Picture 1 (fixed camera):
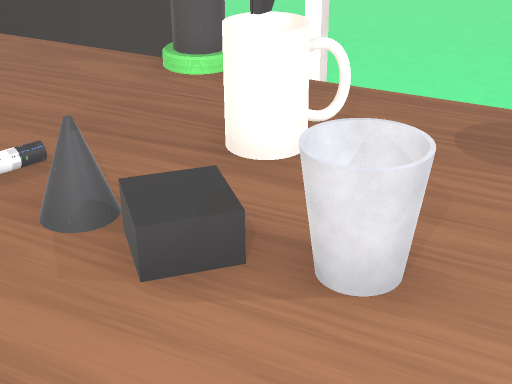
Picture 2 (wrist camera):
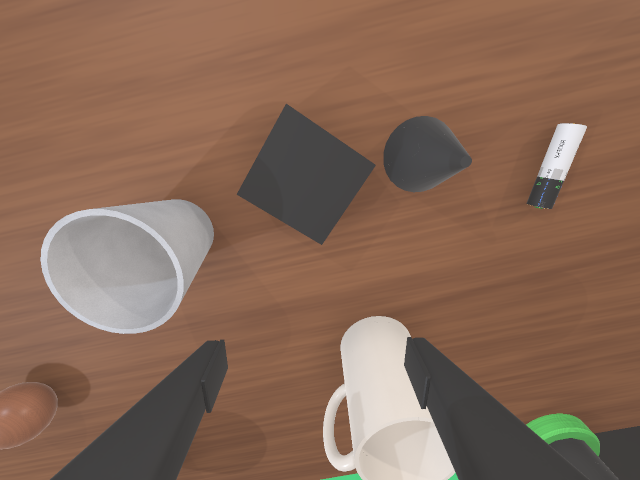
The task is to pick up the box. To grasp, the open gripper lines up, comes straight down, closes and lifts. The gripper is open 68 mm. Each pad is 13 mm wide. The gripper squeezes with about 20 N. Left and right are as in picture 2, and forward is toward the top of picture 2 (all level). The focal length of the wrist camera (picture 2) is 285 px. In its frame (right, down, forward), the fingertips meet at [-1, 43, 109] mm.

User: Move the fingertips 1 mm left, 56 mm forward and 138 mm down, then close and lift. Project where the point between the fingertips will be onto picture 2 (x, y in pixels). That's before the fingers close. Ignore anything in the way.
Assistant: [313, 168]

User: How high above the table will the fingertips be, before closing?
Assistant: 18 mm

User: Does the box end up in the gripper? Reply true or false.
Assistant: false

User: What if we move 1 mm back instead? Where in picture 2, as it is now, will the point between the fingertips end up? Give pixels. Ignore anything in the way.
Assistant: [316, 354]
